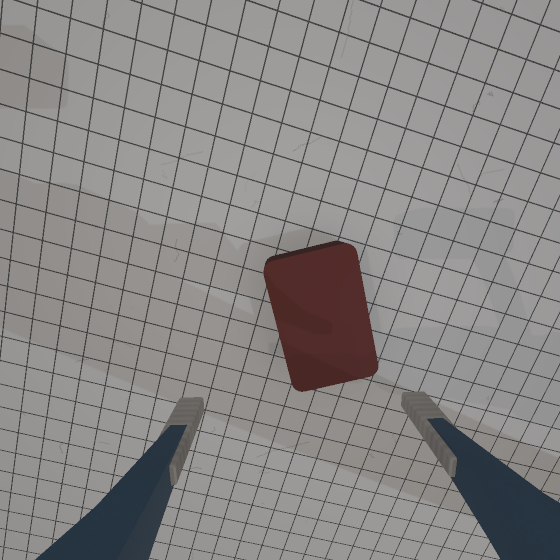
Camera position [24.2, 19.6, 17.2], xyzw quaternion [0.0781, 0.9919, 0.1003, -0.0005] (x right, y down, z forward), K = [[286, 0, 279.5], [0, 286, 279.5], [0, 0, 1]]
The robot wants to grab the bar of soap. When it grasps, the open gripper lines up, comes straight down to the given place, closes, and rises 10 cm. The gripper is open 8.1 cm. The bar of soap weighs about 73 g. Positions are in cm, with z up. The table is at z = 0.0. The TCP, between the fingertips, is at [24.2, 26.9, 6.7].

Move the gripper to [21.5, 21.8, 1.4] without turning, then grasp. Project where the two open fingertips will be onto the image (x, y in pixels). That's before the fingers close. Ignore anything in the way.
[254, 255] and [400, 252]

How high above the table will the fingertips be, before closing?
1.4 cm

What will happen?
It slips out as the fingers close.

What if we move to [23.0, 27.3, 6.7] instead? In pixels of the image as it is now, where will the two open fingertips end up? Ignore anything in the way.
[233, 407] and [428, 402]

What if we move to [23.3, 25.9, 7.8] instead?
[215, 392] and [436, 387]
